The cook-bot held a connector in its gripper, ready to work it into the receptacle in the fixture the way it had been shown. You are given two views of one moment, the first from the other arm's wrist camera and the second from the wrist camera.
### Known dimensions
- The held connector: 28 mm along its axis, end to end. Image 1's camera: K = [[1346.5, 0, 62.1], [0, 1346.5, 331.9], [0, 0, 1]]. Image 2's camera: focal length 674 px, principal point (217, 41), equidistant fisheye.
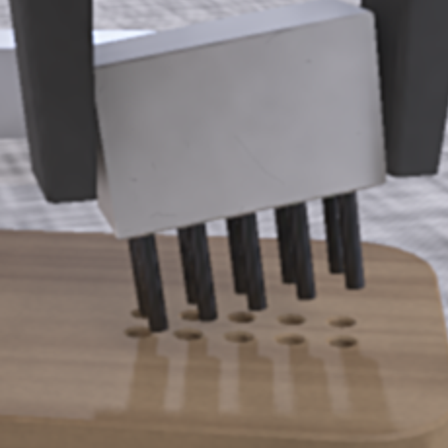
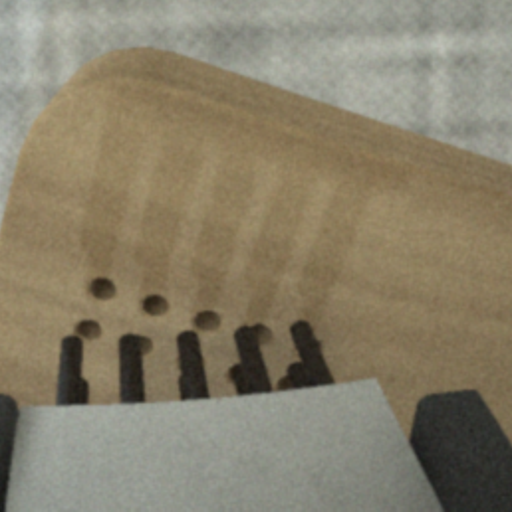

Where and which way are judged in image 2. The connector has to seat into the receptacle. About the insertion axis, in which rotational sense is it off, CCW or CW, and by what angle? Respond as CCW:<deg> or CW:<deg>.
CCW:19
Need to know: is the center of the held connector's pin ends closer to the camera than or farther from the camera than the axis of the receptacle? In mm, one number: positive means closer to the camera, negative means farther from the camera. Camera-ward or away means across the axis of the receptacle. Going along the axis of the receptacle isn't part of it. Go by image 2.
0
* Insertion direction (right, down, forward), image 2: [0.00, -0.20, 0.98]
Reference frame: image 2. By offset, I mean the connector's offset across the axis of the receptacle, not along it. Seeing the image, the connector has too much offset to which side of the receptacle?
The left
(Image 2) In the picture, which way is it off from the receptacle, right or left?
left
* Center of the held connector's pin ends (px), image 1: (250, 299)
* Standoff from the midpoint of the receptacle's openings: 3 mm
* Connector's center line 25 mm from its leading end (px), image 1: (220, 56)
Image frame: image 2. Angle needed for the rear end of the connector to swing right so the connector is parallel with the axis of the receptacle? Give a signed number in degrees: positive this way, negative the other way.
-8
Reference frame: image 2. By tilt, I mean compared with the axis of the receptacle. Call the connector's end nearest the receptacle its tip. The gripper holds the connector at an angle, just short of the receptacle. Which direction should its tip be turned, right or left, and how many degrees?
Right, 8 degrees
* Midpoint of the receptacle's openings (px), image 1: (240, 326)
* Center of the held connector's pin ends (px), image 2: (188, 359)
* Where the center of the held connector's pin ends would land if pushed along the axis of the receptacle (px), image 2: (189, 339)
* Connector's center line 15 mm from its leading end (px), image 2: (208, 484)
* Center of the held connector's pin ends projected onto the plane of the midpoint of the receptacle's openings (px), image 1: (250, 327)
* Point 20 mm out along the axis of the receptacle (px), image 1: (244, 136)
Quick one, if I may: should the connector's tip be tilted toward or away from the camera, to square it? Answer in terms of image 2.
Away
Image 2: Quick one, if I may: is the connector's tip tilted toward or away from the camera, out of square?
Toward
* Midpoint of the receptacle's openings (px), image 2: (199, 342)
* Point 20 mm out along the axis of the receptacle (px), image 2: (193, 503)
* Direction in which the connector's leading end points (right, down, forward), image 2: [-0.13, -0.23, 0.96]
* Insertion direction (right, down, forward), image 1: [0.03, 0.92, 0.39]
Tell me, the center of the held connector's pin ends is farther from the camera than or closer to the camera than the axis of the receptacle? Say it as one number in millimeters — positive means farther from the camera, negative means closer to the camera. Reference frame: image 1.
0
